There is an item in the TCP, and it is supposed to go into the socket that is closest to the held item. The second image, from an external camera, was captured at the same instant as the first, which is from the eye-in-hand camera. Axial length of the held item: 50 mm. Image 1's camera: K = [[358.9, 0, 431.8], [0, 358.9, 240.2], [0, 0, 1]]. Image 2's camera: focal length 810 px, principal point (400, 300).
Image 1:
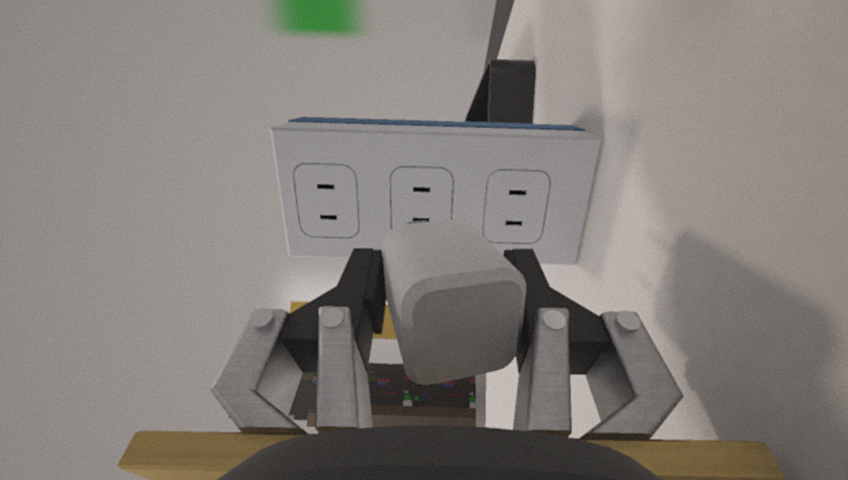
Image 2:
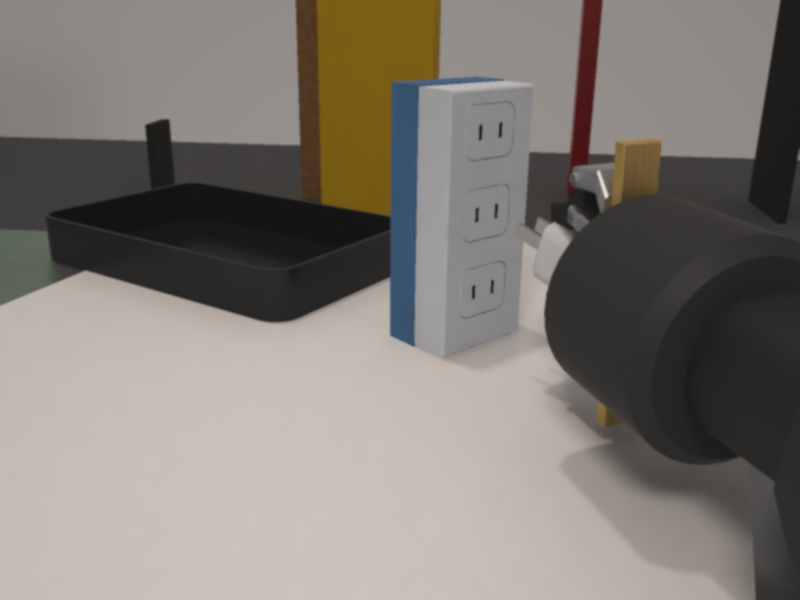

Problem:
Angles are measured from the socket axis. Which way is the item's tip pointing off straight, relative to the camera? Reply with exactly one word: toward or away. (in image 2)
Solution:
toward

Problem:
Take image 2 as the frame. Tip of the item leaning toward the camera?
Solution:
Yes

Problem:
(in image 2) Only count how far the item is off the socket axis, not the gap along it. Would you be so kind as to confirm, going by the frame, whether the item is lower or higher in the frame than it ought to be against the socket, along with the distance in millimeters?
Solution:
Lower, 0.9 mm

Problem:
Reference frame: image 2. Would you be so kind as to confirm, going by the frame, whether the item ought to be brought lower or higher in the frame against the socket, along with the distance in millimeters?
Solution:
Higher, 0.9 mm

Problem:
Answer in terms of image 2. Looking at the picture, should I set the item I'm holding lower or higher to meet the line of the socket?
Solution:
higher

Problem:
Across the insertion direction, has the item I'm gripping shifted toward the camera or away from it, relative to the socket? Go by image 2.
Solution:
It has shifted toward the camera.

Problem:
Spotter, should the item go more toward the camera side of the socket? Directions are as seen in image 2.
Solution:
No

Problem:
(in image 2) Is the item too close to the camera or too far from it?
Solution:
Too close

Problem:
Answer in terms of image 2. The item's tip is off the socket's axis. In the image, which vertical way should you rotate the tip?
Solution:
Down
